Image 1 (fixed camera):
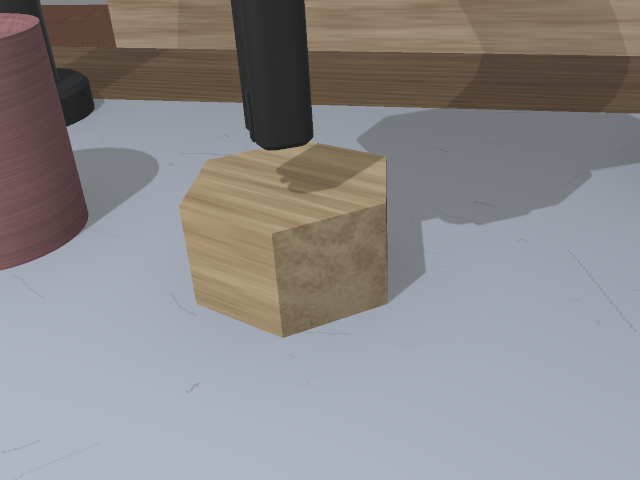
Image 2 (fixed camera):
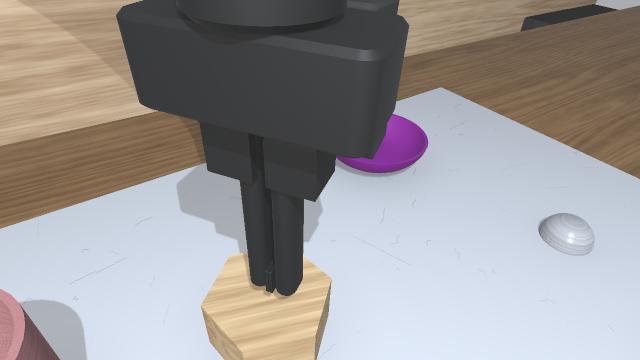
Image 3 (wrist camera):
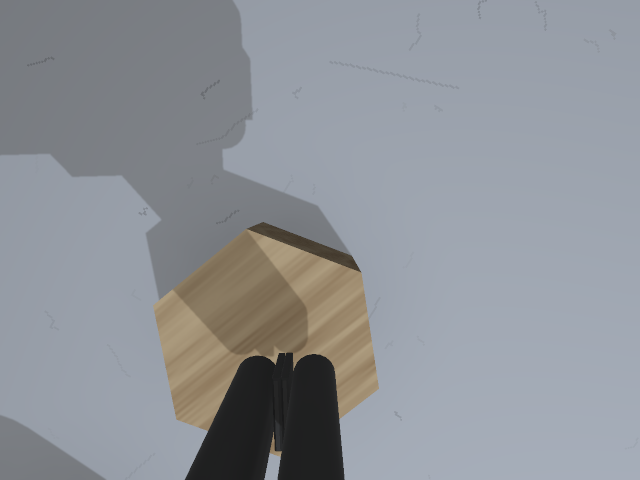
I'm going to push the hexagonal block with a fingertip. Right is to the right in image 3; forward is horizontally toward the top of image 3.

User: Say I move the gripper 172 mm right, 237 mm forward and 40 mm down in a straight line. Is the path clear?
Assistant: Yes
